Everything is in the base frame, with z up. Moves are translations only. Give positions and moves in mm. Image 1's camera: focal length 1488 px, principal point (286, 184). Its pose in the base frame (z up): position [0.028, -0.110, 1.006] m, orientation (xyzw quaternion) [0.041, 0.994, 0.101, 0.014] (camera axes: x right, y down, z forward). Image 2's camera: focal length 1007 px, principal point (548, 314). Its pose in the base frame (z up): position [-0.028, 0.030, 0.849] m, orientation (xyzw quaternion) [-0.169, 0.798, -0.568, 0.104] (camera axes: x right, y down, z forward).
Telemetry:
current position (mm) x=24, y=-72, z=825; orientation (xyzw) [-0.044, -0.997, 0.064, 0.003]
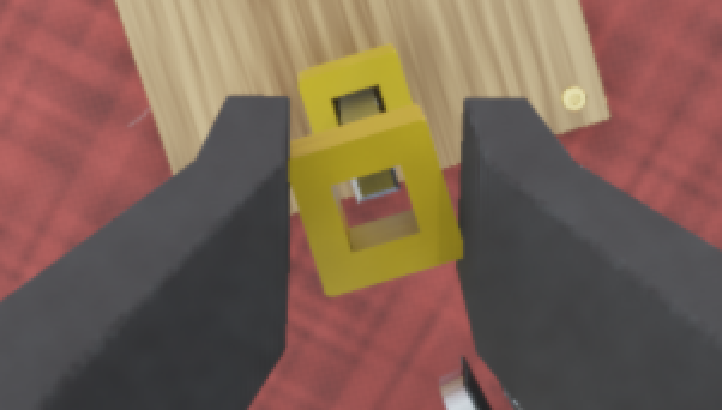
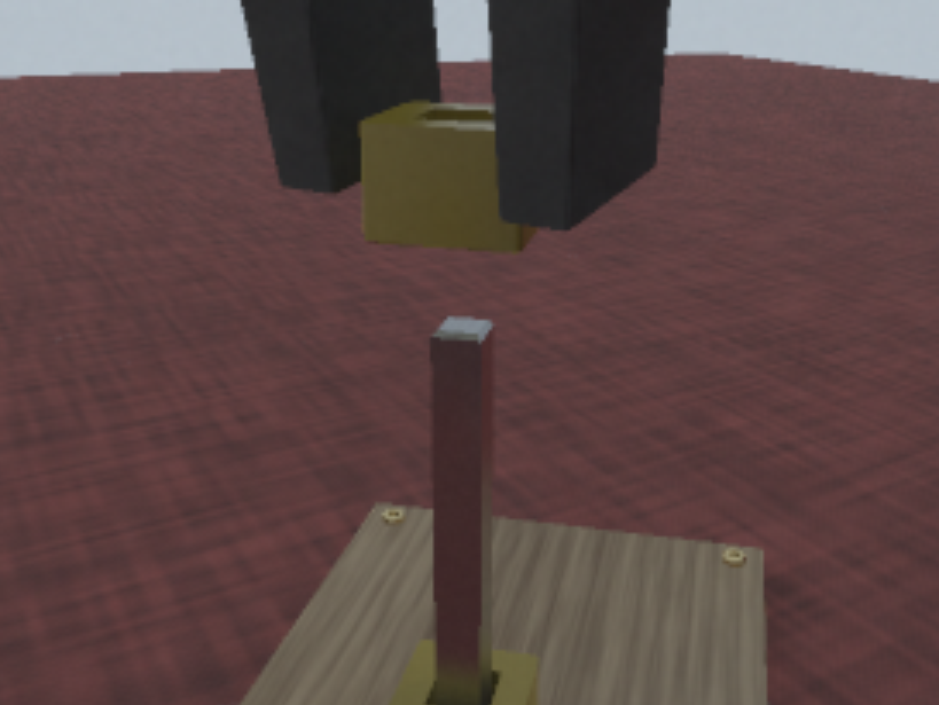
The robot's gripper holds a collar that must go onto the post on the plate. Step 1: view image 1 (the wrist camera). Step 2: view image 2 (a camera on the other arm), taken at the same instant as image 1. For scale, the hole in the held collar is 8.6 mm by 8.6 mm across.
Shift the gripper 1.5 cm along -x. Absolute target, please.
x=9, y=-72, z=825

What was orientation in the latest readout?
[-0.044, -0.997, 0.064, 0.003]
